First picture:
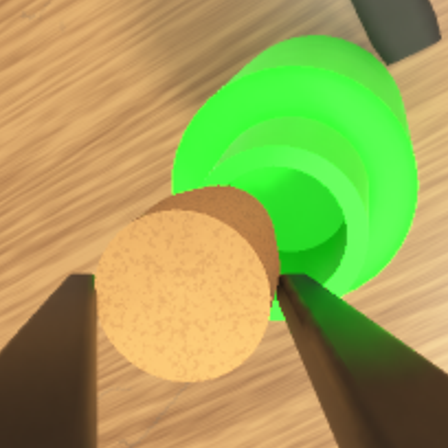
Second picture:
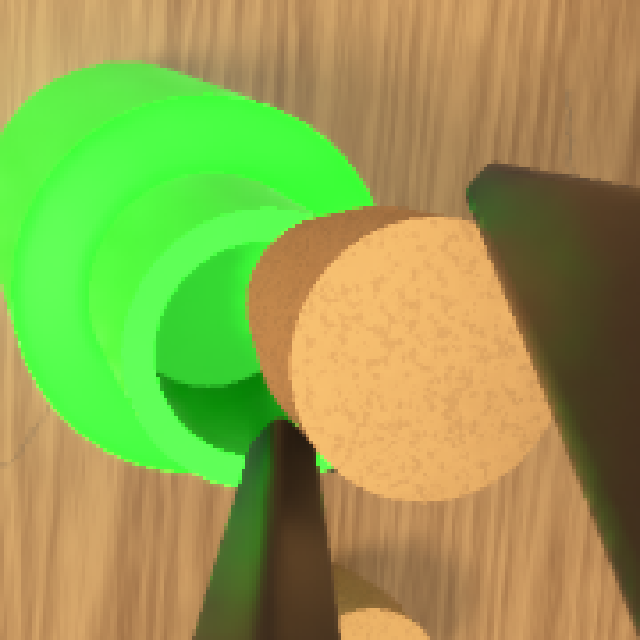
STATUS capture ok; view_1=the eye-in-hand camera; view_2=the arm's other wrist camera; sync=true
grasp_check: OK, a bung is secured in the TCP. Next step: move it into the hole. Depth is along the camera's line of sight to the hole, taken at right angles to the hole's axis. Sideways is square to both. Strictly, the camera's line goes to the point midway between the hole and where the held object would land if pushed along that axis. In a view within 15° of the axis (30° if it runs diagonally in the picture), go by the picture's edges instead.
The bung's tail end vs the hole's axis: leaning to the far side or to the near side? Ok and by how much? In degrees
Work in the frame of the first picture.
1 degree to the far side
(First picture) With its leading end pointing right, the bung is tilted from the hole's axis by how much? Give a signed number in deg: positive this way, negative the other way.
2
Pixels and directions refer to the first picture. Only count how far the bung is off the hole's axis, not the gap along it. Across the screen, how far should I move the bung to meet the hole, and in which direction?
7.9 mm to the right
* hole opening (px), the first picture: [276, 234]
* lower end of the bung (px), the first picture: [220, 237]
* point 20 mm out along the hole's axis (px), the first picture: [264, 268]
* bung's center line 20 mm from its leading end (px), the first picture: [197, 272]
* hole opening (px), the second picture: [263, 350]
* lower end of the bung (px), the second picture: [330, 301]
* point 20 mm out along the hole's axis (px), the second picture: [306, 395]
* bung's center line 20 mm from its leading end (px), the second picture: [388, 335]
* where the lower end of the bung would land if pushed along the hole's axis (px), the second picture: [315, 289]
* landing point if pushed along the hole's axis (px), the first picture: [226, 227]
